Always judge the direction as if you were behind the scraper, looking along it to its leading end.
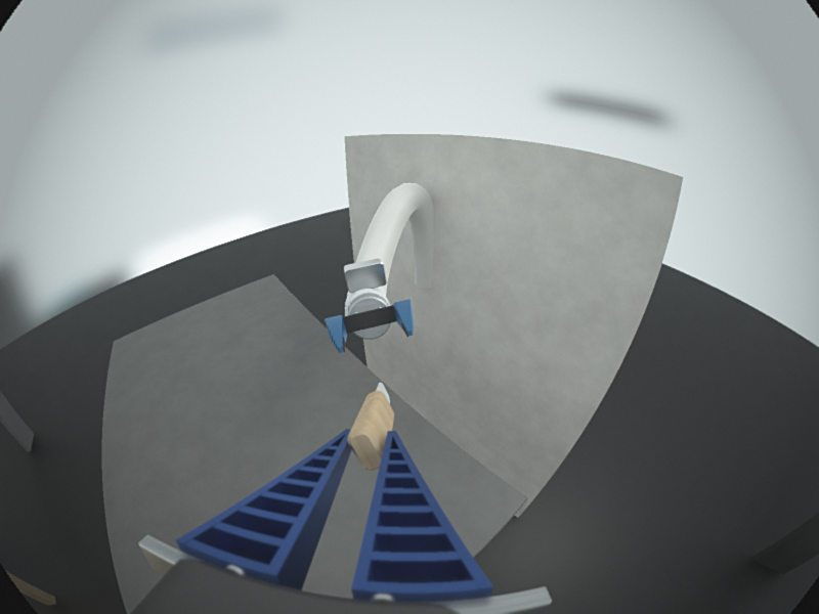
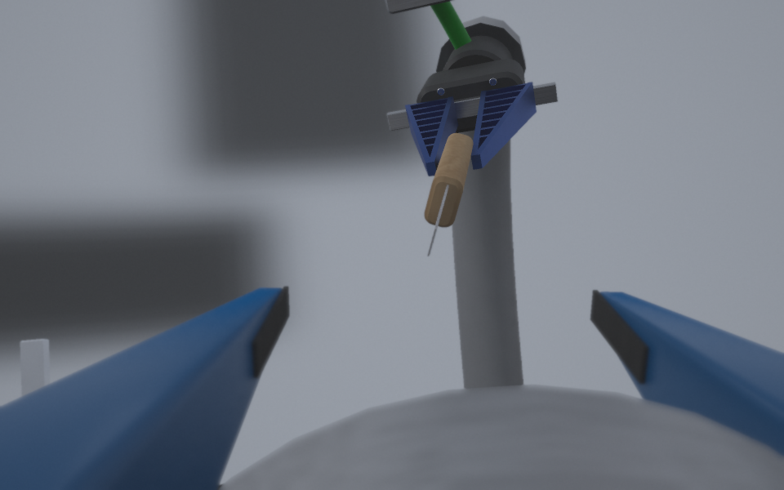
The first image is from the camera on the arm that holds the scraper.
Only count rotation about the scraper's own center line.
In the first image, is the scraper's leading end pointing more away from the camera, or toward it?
away
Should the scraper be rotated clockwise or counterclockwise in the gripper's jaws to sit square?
clockwise
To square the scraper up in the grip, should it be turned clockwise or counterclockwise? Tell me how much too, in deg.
clockwise, 25°
